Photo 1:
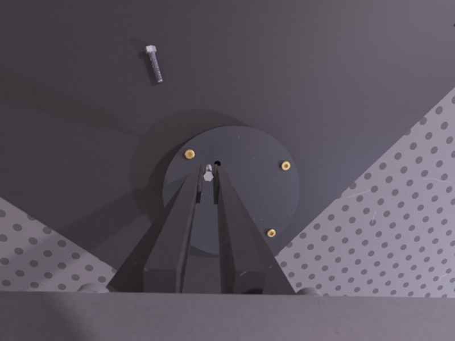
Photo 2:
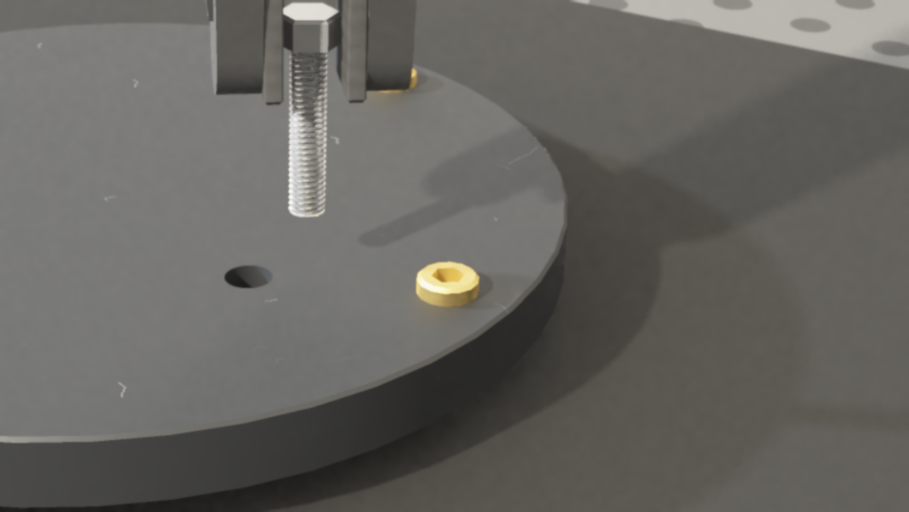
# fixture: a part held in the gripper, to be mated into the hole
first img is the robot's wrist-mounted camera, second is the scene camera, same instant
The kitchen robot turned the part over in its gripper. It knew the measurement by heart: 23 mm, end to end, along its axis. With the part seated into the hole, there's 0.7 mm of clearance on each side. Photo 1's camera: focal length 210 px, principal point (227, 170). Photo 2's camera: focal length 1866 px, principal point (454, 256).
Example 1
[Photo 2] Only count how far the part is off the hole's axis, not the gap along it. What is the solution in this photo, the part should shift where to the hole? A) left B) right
A
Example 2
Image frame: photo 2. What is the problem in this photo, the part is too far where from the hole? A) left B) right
B
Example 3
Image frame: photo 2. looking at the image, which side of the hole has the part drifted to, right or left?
right
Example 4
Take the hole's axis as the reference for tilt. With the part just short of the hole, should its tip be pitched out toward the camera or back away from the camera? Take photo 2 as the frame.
Back away from the camera
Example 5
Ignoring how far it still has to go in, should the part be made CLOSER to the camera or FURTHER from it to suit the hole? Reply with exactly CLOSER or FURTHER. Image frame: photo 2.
CLOSER
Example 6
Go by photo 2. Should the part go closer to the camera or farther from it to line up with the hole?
Closer
